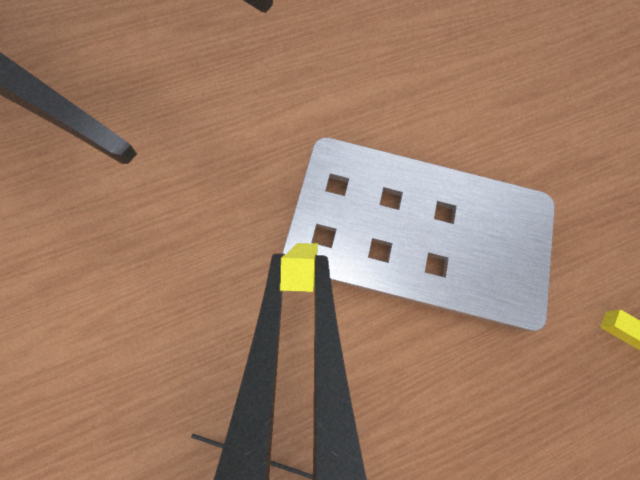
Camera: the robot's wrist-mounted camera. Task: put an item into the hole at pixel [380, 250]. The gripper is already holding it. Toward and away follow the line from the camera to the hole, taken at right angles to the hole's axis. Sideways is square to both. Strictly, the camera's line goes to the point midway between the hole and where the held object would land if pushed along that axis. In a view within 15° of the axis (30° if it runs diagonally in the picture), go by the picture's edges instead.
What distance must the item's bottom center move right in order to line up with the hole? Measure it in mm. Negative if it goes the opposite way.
+36

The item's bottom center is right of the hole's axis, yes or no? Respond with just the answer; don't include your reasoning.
No

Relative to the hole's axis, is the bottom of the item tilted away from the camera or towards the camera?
Away

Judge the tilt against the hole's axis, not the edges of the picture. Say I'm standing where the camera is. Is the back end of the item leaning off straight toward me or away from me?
Toward

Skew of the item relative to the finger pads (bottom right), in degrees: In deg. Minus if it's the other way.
+3

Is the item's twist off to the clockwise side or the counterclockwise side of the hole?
counterclockwise

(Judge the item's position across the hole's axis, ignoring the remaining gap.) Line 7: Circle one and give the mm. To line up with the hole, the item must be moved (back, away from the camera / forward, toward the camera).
Back, away from the camera, 25 mm
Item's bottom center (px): x=307, y=253
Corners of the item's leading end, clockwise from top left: x=297, y=242, x=318, y=243, x=317, y=264, x=296, y=263
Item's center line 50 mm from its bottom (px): x=301, y=265
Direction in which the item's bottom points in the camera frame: [0.01, -0.06, 1.00]
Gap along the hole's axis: 16 mm
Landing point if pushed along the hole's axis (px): x=306, y=260
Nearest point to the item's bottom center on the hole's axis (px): x=386, y=242
